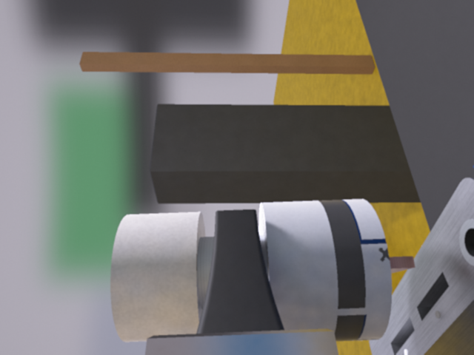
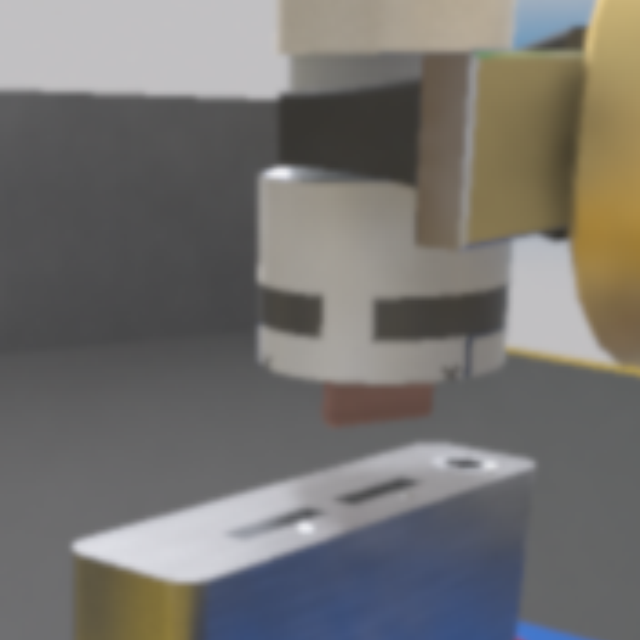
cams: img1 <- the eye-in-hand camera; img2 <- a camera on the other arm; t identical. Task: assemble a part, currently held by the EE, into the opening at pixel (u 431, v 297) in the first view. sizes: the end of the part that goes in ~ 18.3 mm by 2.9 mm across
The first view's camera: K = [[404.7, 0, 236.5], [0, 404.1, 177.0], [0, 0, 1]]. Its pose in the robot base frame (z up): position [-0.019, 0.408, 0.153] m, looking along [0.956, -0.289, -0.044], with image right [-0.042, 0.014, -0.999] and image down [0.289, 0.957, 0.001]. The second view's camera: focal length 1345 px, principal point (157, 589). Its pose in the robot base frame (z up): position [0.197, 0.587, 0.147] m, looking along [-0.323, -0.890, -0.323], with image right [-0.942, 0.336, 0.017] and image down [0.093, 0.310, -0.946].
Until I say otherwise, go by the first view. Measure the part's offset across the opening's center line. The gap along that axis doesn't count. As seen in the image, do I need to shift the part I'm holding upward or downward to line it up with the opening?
downward
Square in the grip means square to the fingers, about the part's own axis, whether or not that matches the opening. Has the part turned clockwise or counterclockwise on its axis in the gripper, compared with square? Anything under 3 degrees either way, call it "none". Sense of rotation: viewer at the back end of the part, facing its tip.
clockwise
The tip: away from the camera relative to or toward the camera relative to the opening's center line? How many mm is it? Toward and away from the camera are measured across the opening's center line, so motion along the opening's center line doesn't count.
toward, 3 mm
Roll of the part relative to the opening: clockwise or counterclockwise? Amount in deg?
clockwise, 26.7 degrees
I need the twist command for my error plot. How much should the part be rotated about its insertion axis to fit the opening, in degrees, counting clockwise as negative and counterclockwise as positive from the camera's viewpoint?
26.7°
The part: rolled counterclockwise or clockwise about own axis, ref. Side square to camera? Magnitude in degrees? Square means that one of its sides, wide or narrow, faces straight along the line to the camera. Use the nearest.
counterclockwise, 4.9 degrees
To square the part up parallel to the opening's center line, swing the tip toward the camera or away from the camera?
away
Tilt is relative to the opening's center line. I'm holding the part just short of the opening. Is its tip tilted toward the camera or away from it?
Toward the camera.
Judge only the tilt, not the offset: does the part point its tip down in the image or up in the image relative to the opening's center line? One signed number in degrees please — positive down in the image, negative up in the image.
-1.4
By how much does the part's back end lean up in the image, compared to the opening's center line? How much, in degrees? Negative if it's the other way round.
-1.4
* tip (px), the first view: (401, 265)
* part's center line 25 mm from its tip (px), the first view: (309, 269)
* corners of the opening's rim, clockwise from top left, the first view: (442, 271), (449, 286), (421, 321), (416, 307)
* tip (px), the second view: (377, 420)
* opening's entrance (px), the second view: (378, 490)
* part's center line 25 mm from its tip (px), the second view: (384, 258)
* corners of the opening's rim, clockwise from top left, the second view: (329, 499), (401, 477), (424, 482), (353, 505)
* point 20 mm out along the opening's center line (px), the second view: (387, 360)
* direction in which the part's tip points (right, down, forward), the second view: [0.02, 0.93, 0.36]
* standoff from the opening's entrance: 9 mm
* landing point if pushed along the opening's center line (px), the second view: (373, 476)
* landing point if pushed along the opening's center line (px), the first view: (433, 265)
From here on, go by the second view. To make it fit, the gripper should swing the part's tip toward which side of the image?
Left
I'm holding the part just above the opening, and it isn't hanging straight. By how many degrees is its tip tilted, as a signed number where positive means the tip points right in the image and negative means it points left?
1.7°
